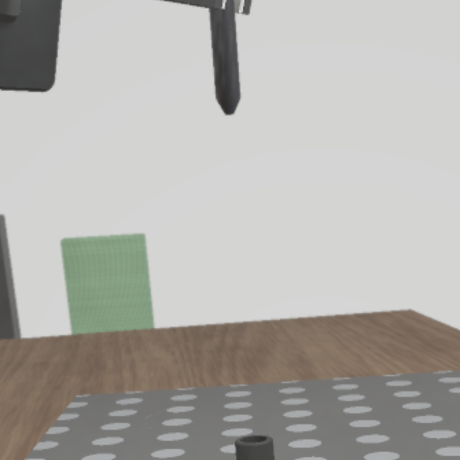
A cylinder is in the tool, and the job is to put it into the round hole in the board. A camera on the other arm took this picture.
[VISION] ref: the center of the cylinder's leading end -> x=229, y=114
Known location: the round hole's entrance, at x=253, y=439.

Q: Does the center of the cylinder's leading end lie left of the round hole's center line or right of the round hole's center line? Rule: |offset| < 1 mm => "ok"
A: ok
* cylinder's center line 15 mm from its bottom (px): x=224, y=50
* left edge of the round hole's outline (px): x=240, y=440
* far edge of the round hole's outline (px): x=253, y=436
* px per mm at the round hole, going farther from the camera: 0.9
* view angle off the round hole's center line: 75.9°
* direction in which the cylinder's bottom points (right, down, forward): [0.05, 0.96, 0.27]
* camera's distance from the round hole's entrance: 27.1 cm
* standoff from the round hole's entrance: 84.1 mm
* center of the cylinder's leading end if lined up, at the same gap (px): x=229, y=114
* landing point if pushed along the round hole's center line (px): x=253, y=439
